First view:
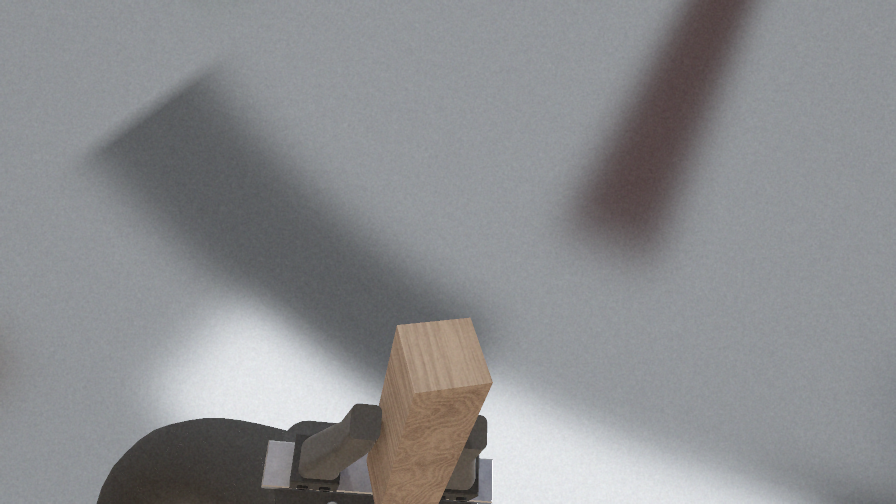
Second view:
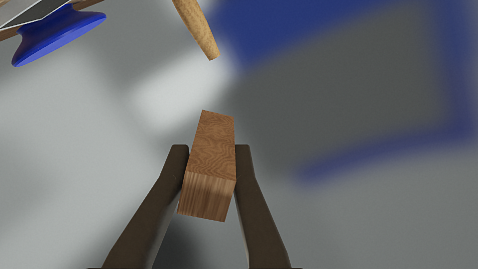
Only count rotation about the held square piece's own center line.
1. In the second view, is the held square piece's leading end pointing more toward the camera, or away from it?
Away

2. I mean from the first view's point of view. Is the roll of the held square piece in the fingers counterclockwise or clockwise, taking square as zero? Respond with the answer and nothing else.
Counterclockwise
